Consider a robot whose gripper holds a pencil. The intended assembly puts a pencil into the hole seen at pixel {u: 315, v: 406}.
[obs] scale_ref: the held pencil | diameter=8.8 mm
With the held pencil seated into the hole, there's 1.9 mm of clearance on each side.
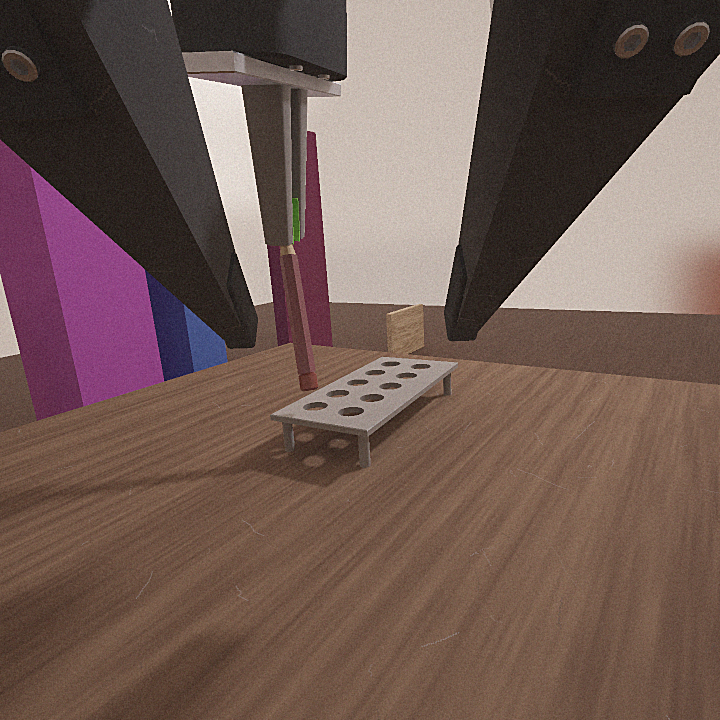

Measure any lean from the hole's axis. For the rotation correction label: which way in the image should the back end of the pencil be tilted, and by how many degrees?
Right, 4°

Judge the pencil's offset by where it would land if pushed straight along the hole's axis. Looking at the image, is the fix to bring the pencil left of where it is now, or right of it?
The fix is to bring it right.

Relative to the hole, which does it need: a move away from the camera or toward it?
away

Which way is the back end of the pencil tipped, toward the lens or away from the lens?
Away from the lens

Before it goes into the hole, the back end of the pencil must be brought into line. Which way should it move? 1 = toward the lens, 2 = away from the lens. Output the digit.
1

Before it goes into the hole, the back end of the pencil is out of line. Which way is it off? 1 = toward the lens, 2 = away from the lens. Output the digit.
2
